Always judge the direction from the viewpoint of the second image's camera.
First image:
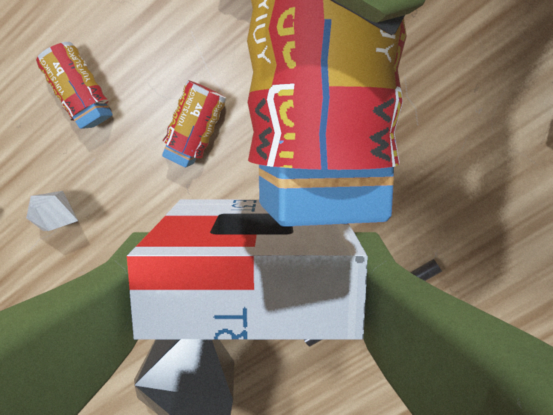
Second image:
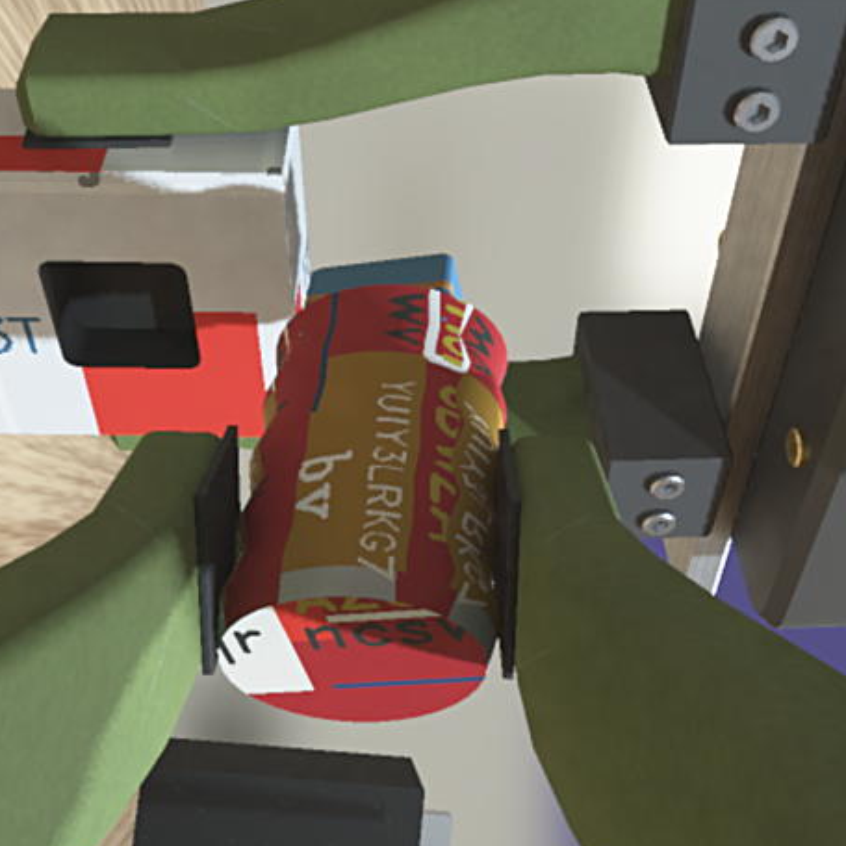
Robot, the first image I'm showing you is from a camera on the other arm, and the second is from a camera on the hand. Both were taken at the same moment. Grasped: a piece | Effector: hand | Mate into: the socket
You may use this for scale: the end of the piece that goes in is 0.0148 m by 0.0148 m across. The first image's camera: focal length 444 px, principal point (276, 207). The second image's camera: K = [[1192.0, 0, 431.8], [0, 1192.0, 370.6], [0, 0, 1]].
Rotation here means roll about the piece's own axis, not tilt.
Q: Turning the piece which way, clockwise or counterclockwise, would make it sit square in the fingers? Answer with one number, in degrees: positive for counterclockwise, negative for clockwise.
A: -12

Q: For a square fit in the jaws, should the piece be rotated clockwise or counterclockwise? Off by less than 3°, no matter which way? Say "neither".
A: clockwise
